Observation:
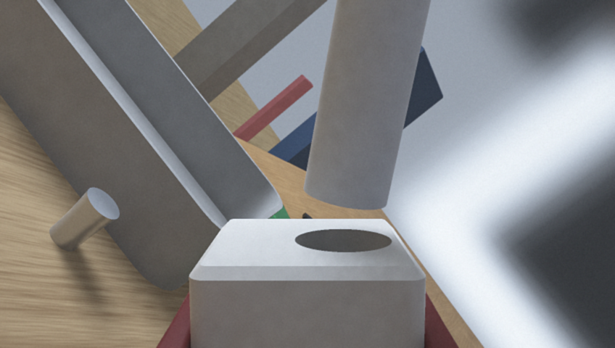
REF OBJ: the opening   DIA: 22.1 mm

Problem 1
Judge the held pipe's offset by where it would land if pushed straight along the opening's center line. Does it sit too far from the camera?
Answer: Yes.
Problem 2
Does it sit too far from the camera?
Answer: Yes.
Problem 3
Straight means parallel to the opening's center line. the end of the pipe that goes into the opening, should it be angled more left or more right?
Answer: right
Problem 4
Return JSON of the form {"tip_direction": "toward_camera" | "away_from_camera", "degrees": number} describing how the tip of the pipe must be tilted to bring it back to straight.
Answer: {"tip_direction": "toward_camera", "degrees": 6.2}
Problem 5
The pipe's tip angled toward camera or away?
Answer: away
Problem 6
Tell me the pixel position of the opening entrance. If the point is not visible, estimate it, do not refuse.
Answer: (343, 239)
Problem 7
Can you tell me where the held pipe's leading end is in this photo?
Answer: (345, 195)
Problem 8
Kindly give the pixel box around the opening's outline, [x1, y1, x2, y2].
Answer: [295, 229, 391, 252]
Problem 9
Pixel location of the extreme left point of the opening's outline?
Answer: (294, 238)
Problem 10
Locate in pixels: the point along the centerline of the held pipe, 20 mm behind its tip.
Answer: (361, 111)
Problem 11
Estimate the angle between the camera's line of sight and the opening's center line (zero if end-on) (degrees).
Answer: 76.3 degrees
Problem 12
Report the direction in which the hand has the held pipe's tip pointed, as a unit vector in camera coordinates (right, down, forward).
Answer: [-0.17, 0.96, 0.24]
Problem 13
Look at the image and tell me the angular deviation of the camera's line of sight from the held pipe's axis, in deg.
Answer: 74.9 degrees
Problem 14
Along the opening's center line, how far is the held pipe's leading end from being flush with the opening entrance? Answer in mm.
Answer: 9.4 mm
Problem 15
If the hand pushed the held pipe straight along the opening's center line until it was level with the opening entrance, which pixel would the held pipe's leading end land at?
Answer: (344, 234)
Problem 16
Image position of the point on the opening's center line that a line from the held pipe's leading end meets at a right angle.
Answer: (343, 199)
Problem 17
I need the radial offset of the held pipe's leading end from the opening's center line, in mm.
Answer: 5.1 mm
